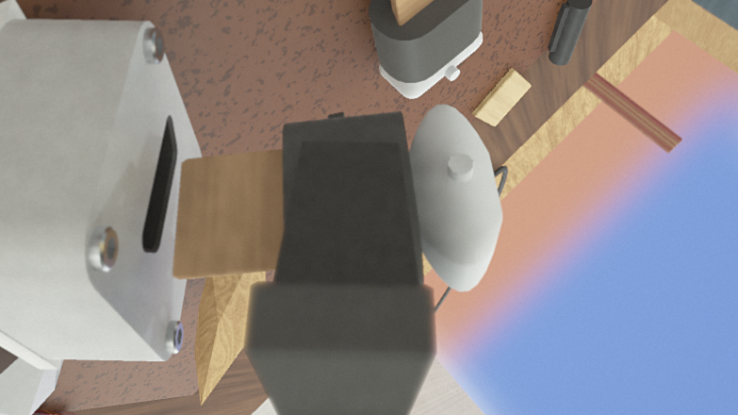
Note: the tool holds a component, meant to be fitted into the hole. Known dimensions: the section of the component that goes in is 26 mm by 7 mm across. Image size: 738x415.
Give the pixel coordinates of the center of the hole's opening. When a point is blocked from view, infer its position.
(162, 187)
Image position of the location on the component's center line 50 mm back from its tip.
(435, 197)
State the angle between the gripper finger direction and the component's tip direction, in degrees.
95°
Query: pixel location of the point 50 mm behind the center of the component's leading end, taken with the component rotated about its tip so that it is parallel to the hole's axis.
(435, 227)
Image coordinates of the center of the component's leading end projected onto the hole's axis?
(185, 187)
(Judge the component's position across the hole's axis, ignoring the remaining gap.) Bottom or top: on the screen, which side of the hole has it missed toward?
bottom
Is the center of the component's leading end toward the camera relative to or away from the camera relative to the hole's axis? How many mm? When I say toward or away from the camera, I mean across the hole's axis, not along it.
Toward, 1.7 mm
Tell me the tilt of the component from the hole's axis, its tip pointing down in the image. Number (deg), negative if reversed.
7
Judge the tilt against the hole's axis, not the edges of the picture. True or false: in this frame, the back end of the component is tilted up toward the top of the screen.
True
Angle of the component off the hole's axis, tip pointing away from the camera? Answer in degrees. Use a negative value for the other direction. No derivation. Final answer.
2
